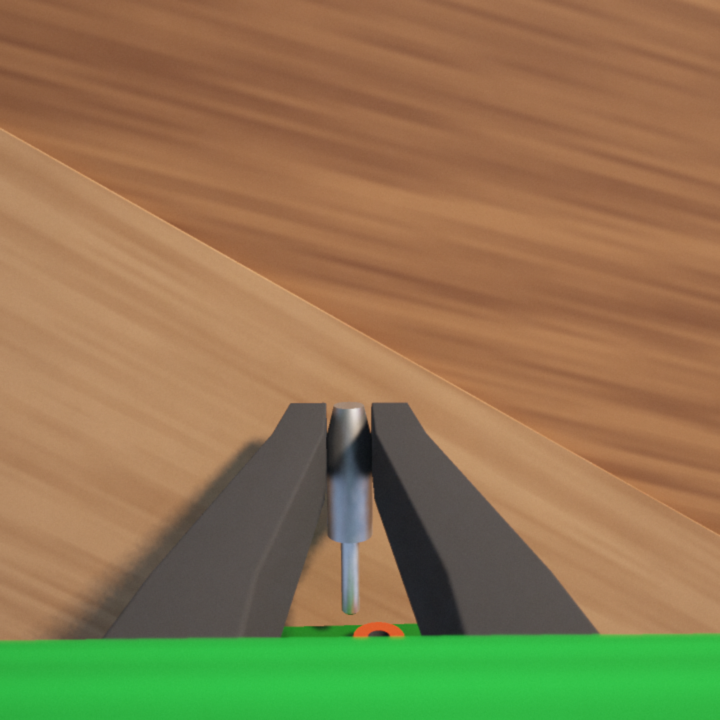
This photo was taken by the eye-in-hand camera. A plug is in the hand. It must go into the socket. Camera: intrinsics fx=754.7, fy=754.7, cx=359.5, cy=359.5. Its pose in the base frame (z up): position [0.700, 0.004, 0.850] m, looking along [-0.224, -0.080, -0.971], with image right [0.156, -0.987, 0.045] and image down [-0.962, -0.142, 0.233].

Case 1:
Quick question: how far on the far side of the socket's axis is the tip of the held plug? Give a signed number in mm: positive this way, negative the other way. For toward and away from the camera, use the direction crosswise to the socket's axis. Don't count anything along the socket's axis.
4.9
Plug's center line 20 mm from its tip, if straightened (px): [350, 527]
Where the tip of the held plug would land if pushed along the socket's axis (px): [350, 623]

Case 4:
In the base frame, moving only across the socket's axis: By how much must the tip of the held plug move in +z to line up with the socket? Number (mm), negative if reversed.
5.3
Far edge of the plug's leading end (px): [350, 608]
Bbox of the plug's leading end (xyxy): [344, 608, 357, 614]
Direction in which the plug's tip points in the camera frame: [0.01, 0.98, 0.18]

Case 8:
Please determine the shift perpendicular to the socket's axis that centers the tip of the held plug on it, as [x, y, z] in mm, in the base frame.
[0.9, -5.8, 5.3]
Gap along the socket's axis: 2.9 mm
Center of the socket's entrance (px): [378, 636]

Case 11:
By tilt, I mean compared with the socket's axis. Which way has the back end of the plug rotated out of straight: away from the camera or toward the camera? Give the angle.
Away from the camera, 2.9°

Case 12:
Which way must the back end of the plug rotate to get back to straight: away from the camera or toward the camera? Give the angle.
Toward the camera, 2.9°

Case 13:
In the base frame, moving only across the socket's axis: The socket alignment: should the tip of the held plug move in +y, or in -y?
-y

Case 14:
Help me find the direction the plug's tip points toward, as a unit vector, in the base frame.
[-0.99, -0.16, 0.05]
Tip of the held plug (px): [350, 611]

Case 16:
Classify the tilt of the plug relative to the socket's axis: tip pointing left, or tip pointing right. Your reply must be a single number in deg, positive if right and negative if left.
0.5

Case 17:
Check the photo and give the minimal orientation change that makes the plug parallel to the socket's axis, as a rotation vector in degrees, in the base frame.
[0, -3, 0]
